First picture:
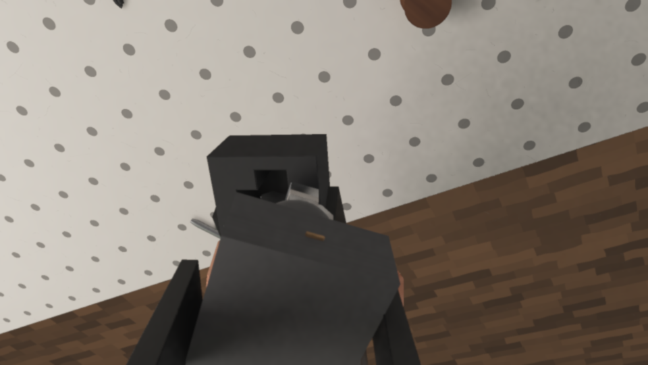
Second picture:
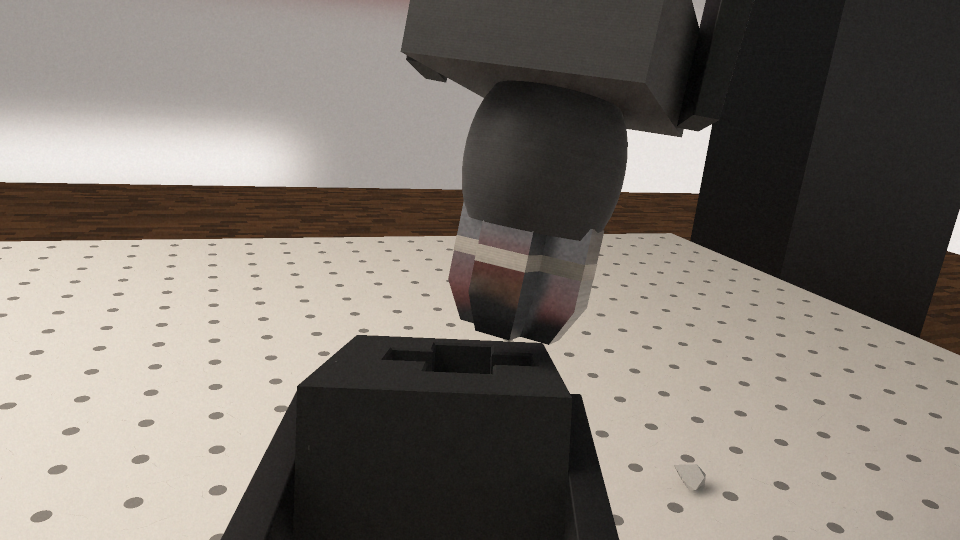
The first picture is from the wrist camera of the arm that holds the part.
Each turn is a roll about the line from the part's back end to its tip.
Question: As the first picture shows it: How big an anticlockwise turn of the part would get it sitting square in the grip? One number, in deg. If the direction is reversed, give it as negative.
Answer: 17

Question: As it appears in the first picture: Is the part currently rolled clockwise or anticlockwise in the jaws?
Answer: Clockwise

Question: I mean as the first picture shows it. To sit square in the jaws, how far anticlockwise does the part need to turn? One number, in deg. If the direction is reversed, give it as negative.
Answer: 17

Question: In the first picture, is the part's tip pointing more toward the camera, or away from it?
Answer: Away
